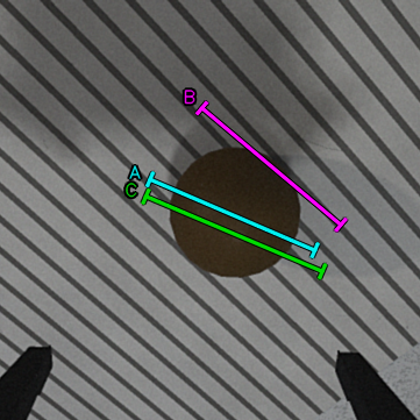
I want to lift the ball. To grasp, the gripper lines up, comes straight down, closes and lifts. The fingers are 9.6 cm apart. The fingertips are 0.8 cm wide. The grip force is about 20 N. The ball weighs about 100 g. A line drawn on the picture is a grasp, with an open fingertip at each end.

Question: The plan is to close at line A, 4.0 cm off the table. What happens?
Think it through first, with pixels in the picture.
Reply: Open fingertips: [150, 179] and [314, 250]
Way in: clear.
The fingers overlap it by 3.0 cm from their tips.
Width at the pads: 6.7 cm
Once gripped, the pads press on it about 10° from head-on.
Weight: about 100 g
Center of mass: [234, 212], 0.1 cm horizontally from the middle of where it's gripped
The pads can hold that.
Answer: It's held firmly, and lifts cleanly.
